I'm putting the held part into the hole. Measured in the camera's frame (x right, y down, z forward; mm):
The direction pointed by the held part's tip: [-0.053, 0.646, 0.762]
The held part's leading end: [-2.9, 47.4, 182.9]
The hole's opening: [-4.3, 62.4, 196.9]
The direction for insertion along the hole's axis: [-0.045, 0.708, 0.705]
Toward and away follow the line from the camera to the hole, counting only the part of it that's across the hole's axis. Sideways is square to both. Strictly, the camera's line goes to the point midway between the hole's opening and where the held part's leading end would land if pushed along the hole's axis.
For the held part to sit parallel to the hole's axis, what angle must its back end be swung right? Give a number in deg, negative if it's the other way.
-1
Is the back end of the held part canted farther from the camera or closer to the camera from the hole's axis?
Closer
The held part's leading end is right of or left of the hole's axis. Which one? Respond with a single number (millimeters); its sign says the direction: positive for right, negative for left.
0.4
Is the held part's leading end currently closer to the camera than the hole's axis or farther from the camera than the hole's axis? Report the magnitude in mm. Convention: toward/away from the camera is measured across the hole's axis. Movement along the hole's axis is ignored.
Farther, 0.7 mm
